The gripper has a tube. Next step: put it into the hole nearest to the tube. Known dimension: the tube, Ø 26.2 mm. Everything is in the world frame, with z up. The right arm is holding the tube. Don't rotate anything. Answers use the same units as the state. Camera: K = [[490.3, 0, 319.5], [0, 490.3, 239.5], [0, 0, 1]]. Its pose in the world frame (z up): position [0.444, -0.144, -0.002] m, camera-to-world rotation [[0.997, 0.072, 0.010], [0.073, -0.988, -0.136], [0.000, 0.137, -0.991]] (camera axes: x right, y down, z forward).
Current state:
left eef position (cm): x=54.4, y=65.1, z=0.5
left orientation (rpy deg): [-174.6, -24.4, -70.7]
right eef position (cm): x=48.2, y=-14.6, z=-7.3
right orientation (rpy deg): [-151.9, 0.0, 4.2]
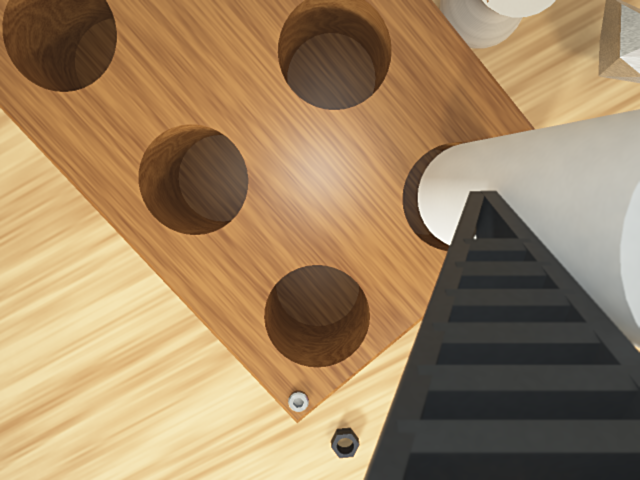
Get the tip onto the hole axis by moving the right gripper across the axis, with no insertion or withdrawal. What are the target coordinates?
x=48.1, y=-14.7, z=-7.3
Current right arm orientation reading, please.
[-151.9, 0.0, 4.2]
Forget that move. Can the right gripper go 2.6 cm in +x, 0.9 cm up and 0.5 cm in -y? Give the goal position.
x=50.8, y=-15.1, z=-6.4
